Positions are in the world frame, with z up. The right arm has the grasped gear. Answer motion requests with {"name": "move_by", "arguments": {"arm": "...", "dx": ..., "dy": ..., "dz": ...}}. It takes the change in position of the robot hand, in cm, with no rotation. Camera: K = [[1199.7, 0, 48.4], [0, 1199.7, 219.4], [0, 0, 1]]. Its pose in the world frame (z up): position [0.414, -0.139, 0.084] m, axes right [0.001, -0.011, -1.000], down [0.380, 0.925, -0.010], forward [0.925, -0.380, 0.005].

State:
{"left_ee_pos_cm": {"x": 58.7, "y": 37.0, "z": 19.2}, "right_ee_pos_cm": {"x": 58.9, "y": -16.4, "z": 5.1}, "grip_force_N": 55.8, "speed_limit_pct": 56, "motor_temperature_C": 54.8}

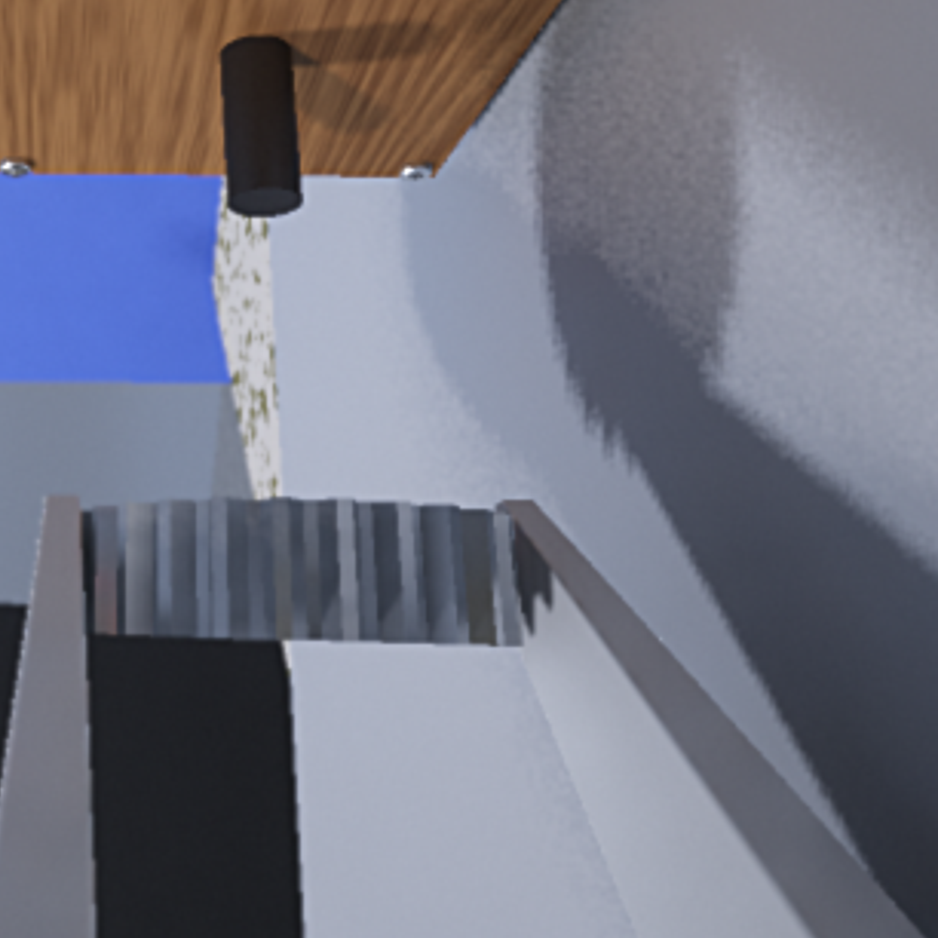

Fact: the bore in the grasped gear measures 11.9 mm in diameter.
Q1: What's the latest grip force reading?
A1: 55.8 N
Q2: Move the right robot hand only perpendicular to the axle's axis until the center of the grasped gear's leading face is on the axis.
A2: {"name": "move_by", "arguments": {"arm": "right", "dx": -0.3, "dy": 0.0, "dz": 0.1}}
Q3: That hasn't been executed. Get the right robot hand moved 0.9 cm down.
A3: {"name": "move_by", "arguments": {"arm": "right", "dx": 0.0, "dy": 0.0, "dz": -0.9}}
